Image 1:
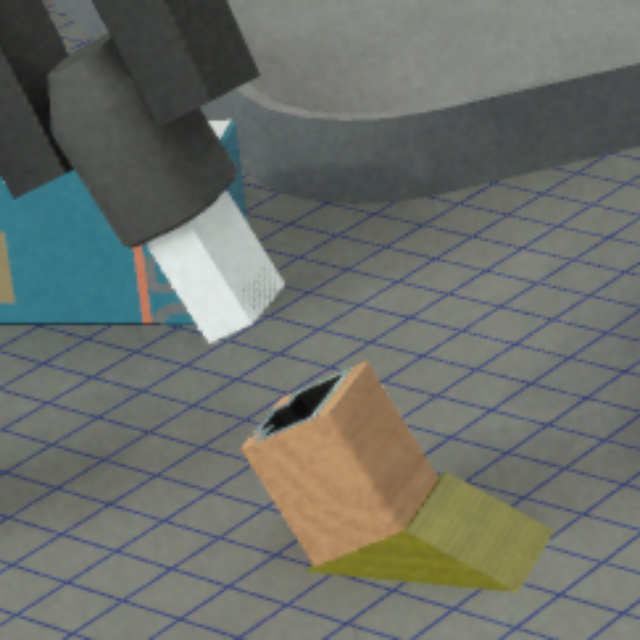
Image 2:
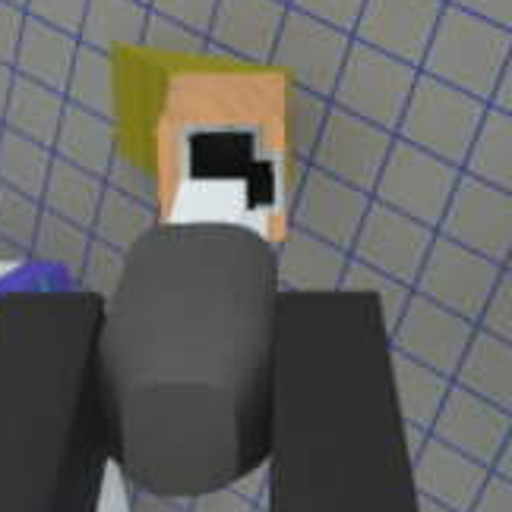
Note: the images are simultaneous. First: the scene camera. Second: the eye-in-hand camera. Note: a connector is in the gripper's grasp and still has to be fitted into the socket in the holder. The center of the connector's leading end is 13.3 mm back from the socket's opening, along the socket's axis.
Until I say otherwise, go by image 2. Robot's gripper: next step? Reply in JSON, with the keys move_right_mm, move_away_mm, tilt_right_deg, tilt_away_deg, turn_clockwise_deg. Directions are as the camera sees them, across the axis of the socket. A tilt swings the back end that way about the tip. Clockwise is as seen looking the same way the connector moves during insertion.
{"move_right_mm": 0.0, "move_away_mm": 0.1, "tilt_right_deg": 0, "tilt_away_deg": 1, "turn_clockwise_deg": 0}
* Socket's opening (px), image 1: (304, 404)
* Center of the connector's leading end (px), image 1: (248, 314)
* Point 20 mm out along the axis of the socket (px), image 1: (219, 268)
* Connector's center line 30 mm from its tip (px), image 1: (116, 104)
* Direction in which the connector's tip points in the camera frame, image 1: [0.49, 0.80, 0.35]
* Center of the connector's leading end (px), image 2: (214, 232)
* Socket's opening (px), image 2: (222, 182)
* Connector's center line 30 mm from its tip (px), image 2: (188, 388)
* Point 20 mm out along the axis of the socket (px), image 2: (209, 261)
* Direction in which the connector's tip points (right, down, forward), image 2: [-0.02, -0.33, 0.95]
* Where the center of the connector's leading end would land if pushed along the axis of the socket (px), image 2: (222, 182)
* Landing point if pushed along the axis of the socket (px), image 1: (304, 405)
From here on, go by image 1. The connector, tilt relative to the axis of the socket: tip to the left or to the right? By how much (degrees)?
0 degrees
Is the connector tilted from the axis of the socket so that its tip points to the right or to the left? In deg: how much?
0 degrees
